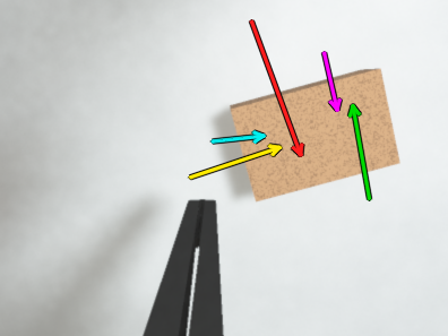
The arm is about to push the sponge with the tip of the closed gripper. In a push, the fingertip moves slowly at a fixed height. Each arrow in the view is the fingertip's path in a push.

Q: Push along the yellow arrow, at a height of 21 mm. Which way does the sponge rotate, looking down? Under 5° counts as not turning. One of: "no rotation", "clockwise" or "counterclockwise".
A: no rotation

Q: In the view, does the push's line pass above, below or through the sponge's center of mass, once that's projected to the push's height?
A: Through it

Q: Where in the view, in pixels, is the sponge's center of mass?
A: (310, 132)

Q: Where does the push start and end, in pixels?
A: From (190, 177) to (279, 147)
